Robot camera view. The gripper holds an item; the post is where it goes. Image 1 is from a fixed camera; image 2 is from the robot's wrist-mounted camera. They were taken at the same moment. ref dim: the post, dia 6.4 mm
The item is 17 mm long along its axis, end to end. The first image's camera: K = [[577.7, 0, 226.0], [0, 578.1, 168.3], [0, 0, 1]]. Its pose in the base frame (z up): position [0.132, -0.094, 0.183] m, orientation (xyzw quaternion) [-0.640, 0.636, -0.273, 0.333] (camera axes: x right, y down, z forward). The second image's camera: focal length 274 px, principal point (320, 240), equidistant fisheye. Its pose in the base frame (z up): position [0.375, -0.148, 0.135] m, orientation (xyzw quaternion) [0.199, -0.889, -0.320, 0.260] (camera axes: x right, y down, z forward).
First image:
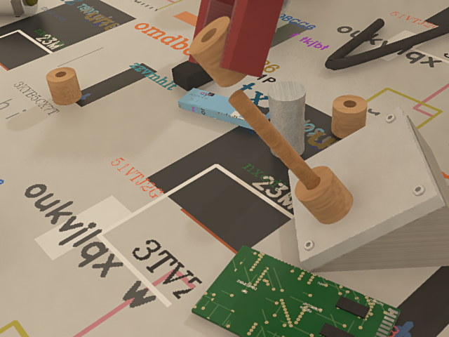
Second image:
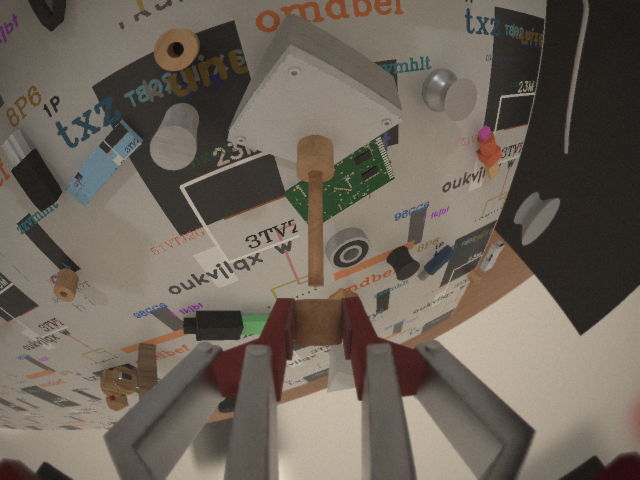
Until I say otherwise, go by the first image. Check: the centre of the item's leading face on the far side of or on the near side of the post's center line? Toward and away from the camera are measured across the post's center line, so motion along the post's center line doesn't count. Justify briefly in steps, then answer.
The first image: leading end at (238, 69), post at (235, 96)
The second image: leading end at (318, 300), post at (316, 285)
Let g be the gap along the axis, d the offset away from the first image's camera, and s the offset to the right in the first image
s ≈ 7.0 mm
In the first image it looks 6.3 mm out along the axis: 0.9 g + 0.43 d - 0.01 s = 6.3
In the second image it looks 0.7 mm across the axis (right is positive): -0.96 d + 0.28 s = 0.7
Solving: g = 6.5 mm, d = 1.3 mm
Answer: Far side
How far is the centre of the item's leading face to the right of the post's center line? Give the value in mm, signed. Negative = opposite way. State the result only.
+7.0
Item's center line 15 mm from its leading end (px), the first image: (211, 38)
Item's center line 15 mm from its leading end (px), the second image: (318, 339)
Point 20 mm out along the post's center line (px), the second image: (316, 334)
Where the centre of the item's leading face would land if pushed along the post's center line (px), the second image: (317, 283)
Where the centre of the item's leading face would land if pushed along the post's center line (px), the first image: (249, 81)
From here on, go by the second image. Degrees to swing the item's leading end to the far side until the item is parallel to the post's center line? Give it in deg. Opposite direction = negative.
0
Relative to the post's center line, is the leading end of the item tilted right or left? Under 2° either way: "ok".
ok
